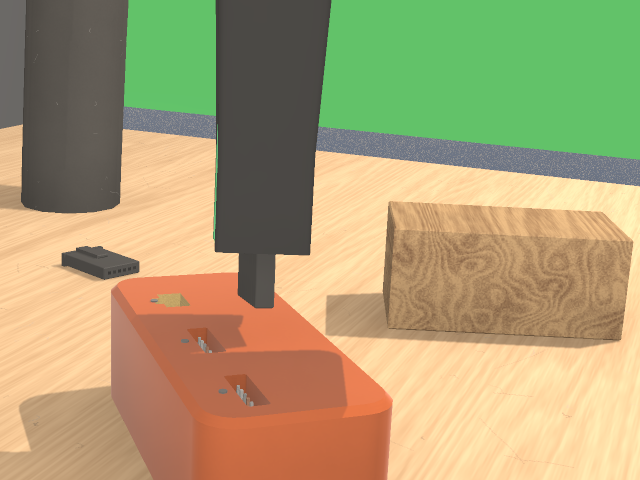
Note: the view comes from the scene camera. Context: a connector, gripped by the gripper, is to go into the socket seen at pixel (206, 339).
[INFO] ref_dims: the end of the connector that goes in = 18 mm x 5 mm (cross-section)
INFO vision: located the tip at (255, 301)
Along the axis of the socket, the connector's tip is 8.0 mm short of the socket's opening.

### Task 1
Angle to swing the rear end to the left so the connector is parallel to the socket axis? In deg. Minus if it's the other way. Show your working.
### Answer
Tip at (255, 301)
10 mm back along its center line: (256, 263)
If it were straight, that would be at (256, 264)
The difference has a component of 0.0 px to the right
At about 3.91 px/mm, that's 0.0 / 3.91 = 0.0 mm
Its rear end leans asin(0.0 / 10) = 0° that way
Final answer: 0
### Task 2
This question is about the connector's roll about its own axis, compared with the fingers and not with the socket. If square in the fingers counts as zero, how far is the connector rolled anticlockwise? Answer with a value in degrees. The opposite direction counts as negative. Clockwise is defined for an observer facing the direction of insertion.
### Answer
13
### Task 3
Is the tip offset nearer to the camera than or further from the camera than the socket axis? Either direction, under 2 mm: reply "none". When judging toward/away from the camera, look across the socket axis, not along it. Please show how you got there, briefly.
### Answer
Tip at (255, 301), socket at (206, 339)
Gap along the axis ≈ 8.0 mm
Pushed straight in, it lands at (254, 331)
Its miss has a component of 10.0 px further from the camera
Scale that way ≈ 1.31 px/mm
Offset = 10.0 / 1.31 = 7.6 mm
Final answer: further
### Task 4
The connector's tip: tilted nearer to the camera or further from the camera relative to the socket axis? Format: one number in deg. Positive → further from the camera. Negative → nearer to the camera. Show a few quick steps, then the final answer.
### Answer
If it were straight, the connector would be seen about 72° from end-on
It's seen about 79° from end-on
Its rear end leans 79 - 72 = 7° further from the camera, so its tip points nearer to the camera
Final answer: -7
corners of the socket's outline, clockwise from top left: (186, 329), (206, 327), (227, 351), (205, 353)
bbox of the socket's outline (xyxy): [186, 327, 227, 353]
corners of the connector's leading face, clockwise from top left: (237, 295), (255, 294), (274, 308), (255, 308)
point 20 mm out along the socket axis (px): (207, 263)
